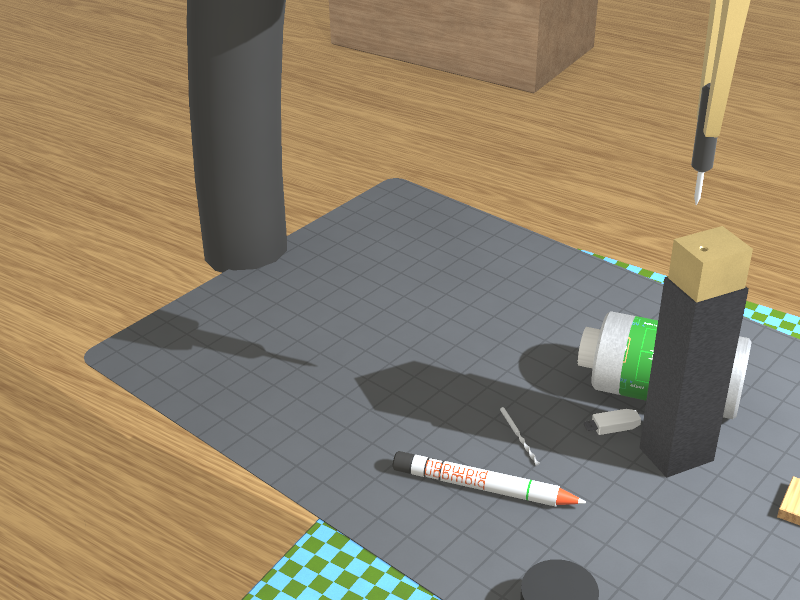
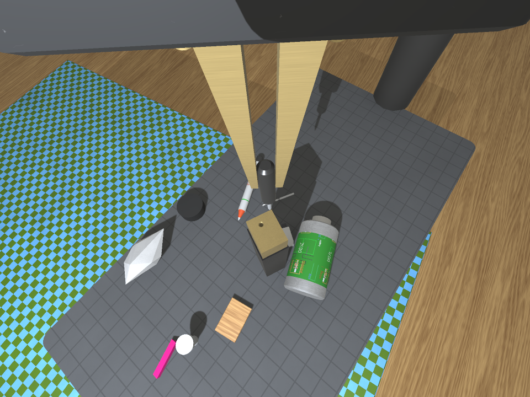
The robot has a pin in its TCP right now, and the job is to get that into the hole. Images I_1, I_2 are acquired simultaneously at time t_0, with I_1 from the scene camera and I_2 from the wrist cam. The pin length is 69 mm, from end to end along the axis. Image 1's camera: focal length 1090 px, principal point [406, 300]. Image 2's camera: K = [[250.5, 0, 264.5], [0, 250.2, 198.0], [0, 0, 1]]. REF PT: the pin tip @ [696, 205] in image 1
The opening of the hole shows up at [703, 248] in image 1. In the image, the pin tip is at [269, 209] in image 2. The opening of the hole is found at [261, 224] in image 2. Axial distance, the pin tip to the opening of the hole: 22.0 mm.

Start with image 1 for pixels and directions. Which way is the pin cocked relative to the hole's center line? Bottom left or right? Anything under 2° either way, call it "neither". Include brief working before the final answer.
Bottom at [696, 205]
30 mm back along its center line: [703, 155]
If it were straight, that would be at [704, 154]
The difference has a component of 0.6 px left
At about 2.0 px/mm, that's 0.6 / 2.0 = 0.3 mm
Its back end leans asin(0.3 / 30) = 1° that way, so its bottom points right
Answer: neither
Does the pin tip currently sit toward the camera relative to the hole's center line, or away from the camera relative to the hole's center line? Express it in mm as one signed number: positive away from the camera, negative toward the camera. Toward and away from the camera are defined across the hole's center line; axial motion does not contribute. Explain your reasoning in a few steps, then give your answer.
Image 1: bottom at [696, 205], hole at [703, 248]
Image 2: bottom at [269, 209], hole at [261, 224]
Let g be the gap along the axis, d the offset away from image 1's camera, and s the offset to the right in image 1
s ≈ -7.5 mm
In image 1 it looks 22.3 mm out along the axis: 0.85 g + 0.52 d = 22.3
In image 2 it looks 9.4 mm across the axis (right is positive): 0.91 d - 0.42 s = 9.4
Solving: g = 22.0 mm, d = 6.9 mm
Answer: +6.9
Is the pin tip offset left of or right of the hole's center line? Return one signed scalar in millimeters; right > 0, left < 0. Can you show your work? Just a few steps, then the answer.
Bottom at [696, 205], hole at [703, 248]
Gap along the axis ≈ 22.0 mm
Pushed straight in, it lands at [690, 240]
Its miss has a component of 14.4 px left
Scale that way ≈ 1.91 px/mm
Offset = 14.4 / 1.91 = 7.5 mm
Answer: -7.5
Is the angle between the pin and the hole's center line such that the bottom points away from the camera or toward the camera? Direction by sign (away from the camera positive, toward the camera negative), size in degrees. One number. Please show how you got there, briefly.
Bottom at [696, 205]
30 mm back along its center line: [703, 155]
If it were straight, that would be at [704, 154]
The difference has a component of 0.5 px toward the camera
At about 0.89 px/mm, that's 0.5 / 0.89 = 0.6 mm
Its back end leans asin(0.6 / 30) = 1° that way, so its bottom points away from the camera
Answer: +1
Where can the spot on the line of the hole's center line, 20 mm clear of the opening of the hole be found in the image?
[709, 216]
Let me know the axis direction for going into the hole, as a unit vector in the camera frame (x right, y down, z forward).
[0.01, 0.82, 0.58]
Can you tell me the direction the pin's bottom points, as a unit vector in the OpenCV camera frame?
[0.03, 0.81, 0.59]
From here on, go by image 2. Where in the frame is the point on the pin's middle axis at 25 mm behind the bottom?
[268, 197]
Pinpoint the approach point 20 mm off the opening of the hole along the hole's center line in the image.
[259, 217]
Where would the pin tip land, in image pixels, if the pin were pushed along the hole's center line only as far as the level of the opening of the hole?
[270, 218]
